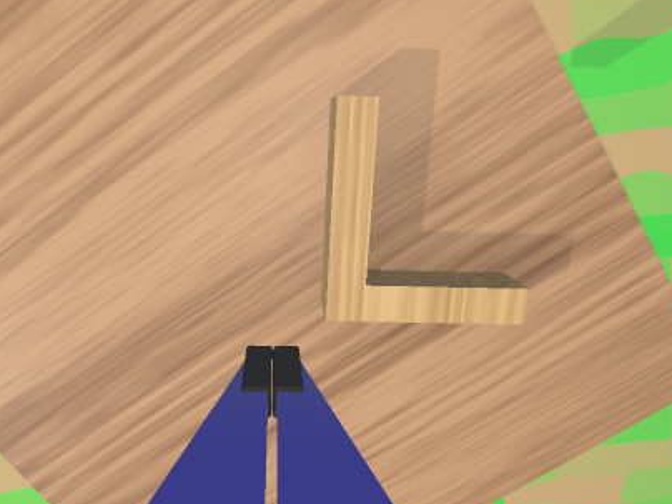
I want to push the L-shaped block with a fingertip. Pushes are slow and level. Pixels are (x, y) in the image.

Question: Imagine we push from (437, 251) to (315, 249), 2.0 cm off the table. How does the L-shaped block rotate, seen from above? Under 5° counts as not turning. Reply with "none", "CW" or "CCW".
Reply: none
